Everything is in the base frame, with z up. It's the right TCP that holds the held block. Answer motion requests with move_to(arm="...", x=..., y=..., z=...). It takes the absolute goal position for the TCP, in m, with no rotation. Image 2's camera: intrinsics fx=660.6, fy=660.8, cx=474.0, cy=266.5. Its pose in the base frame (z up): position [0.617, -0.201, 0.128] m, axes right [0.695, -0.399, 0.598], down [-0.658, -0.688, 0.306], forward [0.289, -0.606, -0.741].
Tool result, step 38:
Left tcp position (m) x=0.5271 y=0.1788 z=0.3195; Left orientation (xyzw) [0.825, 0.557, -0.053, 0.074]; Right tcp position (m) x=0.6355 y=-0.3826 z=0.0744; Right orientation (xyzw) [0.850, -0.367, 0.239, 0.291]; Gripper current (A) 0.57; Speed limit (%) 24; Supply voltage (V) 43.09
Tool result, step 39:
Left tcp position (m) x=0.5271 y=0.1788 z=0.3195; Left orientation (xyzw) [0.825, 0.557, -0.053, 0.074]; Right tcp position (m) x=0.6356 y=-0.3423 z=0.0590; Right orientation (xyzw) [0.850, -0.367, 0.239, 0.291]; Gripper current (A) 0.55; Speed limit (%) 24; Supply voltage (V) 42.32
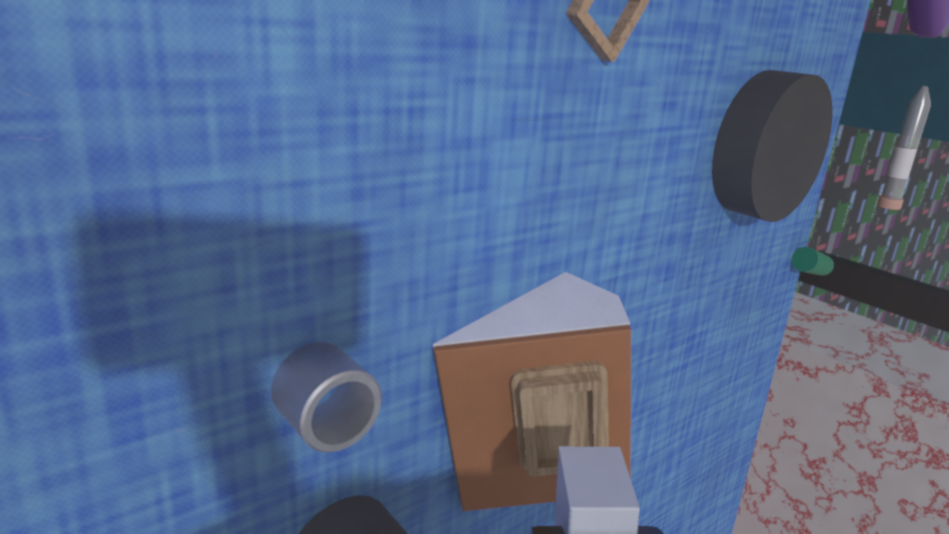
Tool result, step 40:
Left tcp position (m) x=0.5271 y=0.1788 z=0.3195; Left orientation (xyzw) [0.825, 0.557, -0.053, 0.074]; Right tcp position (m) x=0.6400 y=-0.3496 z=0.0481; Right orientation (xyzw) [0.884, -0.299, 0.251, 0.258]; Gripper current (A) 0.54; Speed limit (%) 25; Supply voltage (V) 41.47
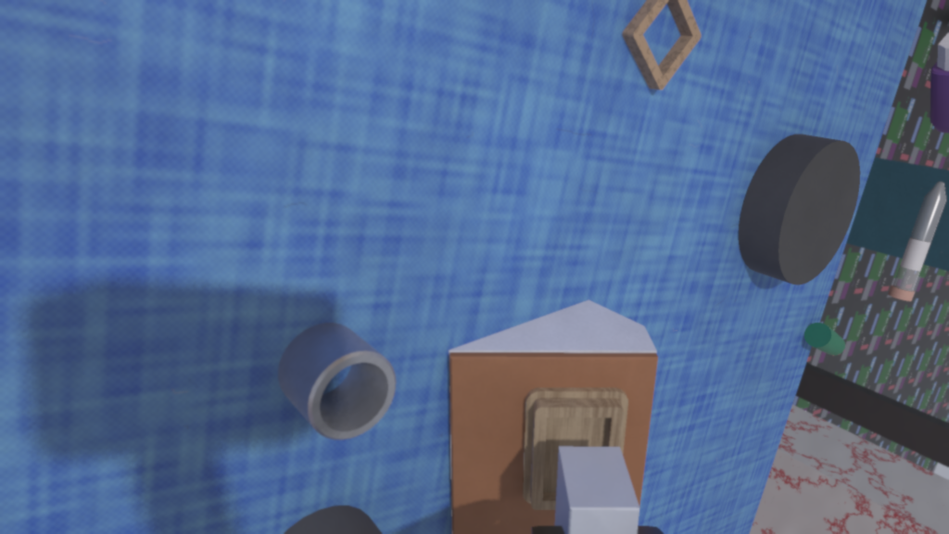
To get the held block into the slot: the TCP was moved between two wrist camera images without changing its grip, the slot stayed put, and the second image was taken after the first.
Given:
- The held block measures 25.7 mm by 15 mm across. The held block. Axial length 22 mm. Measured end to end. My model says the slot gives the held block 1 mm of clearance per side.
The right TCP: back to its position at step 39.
move_to(arm="right", x=0.6356, y=-0.3423, z=0.0590)
